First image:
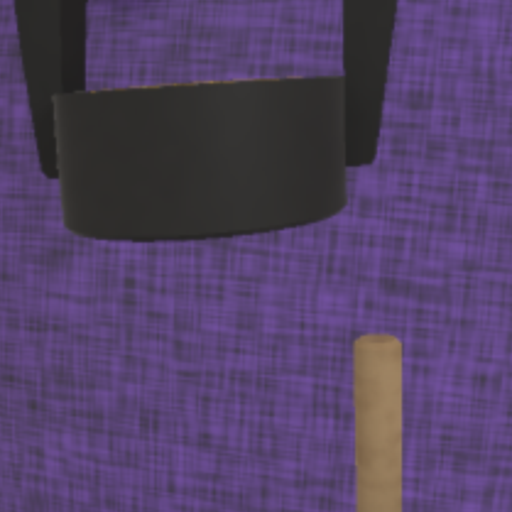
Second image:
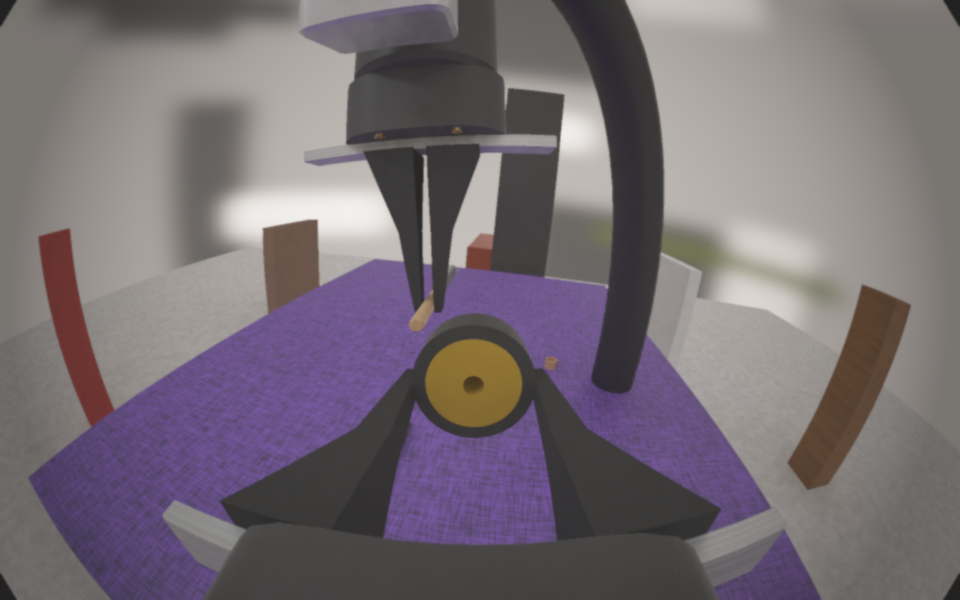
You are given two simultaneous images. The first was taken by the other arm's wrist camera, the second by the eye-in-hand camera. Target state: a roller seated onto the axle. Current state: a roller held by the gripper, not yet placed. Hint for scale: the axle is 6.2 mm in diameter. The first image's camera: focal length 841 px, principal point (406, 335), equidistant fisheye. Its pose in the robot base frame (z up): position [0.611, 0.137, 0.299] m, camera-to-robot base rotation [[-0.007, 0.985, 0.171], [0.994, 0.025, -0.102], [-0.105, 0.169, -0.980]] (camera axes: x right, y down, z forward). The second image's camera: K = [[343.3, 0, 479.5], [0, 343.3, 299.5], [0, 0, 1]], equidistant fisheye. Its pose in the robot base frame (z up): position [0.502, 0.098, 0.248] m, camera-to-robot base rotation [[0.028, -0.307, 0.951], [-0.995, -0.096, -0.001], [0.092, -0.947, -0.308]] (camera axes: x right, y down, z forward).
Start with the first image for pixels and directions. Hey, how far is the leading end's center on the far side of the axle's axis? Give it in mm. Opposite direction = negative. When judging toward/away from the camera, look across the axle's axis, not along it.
14.0

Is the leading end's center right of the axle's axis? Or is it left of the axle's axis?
left

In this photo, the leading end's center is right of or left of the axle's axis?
left

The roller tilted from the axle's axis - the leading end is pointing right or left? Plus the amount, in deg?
right, 1 degree

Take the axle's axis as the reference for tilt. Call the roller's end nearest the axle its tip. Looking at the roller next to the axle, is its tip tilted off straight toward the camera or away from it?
Its tip is tilted off away from the camera.

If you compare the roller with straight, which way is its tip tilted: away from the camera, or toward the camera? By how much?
Away from the camera, 4 degrees
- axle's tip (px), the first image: (377, 338)
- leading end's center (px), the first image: (205, 213)
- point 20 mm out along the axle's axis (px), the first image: (376, 182)
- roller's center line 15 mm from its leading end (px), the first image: (199, 107)
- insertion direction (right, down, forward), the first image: [0.00, 0.97, 0.24]
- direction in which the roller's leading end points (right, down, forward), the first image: [0.01, 0.95, 0.31]
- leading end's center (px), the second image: (474, 365)
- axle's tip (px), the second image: (416, 325)
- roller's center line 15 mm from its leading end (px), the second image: (473, 381)
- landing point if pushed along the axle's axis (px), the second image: (476, 350)
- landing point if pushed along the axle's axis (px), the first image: (210, 320)
